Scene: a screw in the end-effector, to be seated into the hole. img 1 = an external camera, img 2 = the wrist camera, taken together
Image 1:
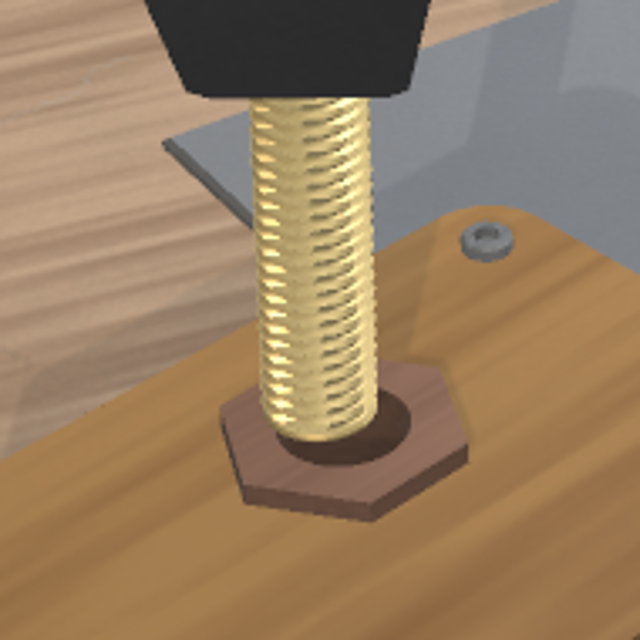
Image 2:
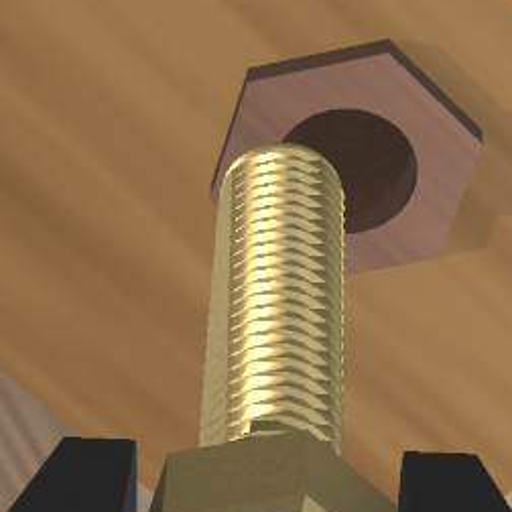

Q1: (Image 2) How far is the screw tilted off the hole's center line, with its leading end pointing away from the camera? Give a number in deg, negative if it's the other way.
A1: -1
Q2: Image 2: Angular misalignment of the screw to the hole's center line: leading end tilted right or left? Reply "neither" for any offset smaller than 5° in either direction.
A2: neither
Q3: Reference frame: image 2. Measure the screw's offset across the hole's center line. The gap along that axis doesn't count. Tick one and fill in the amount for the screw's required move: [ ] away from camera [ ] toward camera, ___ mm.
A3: Away from camera, 1.3 mm
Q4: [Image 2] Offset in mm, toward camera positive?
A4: 1.3 mm
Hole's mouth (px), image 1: [343, 424]
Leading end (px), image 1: [319, 409]
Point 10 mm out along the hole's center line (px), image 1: [337, 313]
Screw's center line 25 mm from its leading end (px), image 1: [309, 115]
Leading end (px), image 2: [281, 192]
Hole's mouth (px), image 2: [344, 172]
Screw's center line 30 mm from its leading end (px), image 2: [268, 498]
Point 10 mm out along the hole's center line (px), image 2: [345, 256]
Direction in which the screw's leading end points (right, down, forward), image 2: [0.06, -0.61, 0.79]
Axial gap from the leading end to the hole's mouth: 4.7 mm
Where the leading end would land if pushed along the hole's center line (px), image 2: [283, 154]
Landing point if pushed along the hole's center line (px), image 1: [322, 461]
